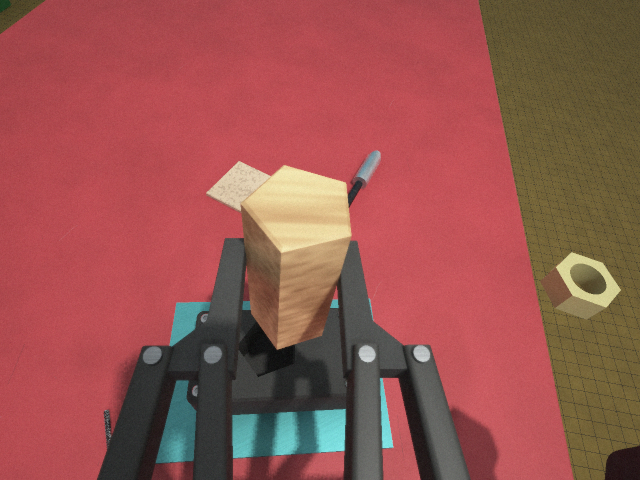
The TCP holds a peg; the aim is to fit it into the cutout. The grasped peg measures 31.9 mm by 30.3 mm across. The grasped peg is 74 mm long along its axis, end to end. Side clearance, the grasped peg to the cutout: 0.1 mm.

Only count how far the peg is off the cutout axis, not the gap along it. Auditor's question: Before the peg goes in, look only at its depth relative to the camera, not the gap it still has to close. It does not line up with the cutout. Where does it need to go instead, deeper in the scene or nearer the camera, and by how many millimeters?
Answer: Deeper in the scene, 1.7 mm
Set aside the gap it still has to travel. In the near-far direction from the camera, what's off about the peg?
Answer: It's too near the camera.
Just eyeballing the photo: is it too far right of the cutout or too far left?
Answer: It's too far right.
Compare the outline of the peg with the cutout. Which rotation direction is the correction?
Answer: Counterclockwise
